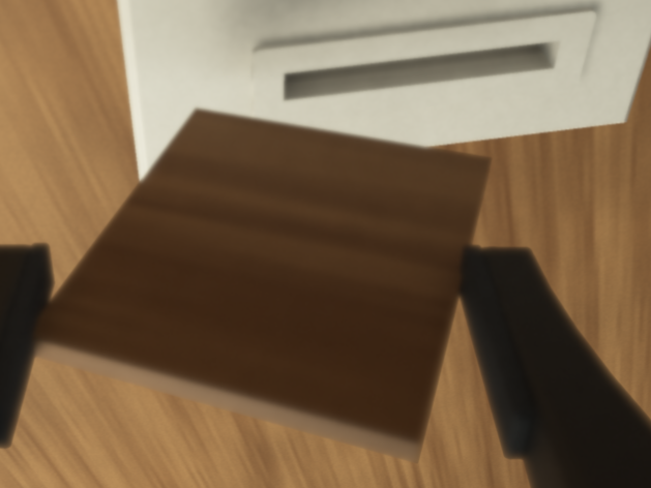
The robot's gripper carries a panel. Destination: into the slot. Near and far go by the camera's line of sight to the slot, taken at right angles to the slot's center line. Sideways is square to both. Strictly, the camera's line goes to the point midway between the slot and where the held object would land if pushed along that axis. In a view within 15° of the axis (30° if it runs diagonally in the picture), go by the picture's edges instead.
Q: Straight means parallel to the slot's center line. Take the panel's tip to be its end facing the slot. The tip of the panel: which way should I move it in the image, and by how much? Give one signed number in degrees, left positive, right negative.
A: 23°
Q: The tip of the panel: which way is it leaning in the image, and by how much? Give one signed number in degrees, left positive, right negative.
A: -23°
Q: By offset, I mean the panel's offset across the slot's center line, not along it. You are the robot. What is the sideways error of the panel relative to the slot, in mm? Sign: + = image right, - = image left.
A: -14.8 mm
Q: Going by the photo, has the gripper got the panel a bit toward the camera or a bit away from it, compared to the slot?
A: A bit toward the camera, 10.3 mm.
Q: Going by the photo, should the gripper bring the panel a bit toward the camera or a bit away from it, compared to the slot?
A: A bit away from the camera, 10.3 mm.
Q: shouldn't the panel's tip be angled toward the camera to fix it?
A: yes
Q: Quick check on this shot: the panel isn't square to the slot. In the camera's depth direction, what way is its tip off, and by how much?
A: Away from the camera, 18°
